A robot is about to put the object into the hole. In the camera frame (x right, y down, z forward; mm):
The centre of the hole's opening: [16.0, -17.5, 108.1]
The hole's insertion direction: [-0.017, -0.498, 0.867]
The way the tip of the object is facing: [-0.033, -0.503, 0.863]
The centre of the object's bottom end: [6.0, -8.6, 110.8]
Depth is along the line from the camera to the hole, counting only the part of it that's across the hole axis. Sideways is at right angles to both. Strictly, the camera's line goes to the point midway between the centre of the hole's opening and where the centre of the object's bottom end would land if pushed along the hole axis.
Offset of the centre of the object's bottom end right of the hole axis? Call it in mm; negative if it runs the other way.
-12.2
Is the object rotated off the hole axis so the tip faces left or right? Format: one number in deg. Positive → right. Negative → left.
-1
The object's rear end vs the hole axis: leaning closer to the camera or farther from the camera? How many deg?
1° farther
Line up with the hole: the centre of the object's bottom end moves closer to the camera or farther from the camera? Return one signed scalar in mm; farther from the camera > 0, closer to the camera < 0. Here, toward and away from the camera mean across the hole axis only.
-5.9
